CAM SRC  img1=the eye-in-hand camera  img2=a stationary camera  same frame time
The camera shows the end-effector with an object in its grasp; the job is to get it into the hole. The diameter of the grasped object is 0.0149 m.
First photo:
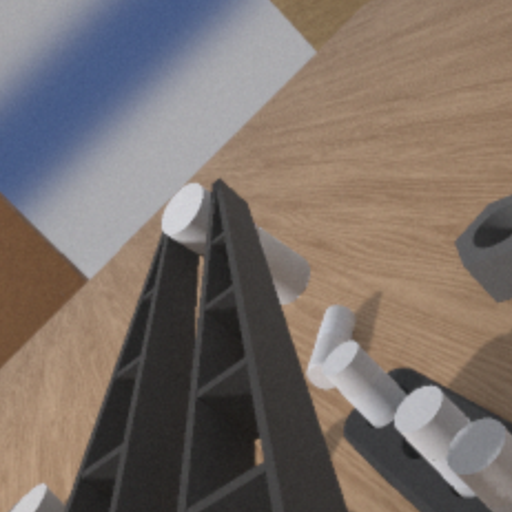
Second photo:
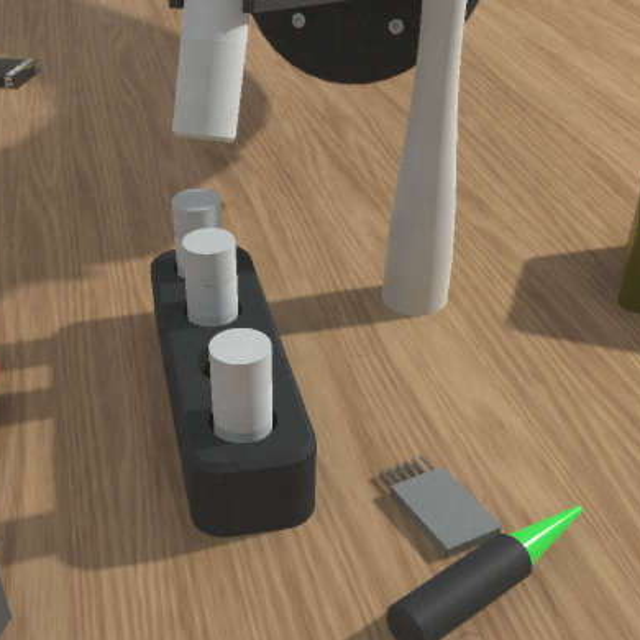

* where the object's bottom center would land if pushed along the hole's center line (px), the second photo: (216,354)
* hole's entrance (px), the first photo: (425,433)
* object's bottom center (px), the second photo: (203,138)
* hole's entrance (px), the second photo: (226,360)
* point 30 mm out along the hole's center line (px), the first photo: (358,364)

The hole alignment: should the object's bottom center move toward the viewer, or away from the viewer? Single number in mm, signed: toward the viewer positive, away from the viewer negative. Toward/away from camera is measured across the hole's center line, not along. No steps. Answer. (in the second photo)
+3
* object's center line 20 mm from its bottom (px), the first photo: (241,248)
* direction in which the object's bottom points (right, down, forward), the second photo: [-0.11, 0.95, 0.30]

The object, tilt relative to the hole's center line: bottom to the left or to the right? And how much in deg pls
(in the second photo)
left, 10 deg

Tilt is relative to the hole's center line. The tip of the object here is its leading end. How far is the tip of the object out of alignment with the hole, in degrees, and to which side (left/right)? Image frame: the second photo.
10 degrees, left
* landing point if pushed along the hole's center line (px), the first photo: (437,431)
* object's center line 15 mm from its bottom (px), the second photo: (210,71)

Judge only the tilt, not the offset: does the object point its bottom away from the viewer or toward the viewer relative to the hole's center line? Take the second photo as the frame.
toward
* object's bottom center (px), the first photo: (291,281)

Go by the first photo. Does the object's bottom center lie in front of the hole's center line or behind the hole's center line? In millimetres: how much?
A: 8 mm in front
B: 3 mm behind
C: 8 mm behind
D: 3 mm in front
D

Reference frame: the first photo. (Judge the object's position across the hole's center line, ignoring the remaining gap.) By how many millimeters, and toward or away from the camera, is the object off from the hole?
3 mm toward the camera.
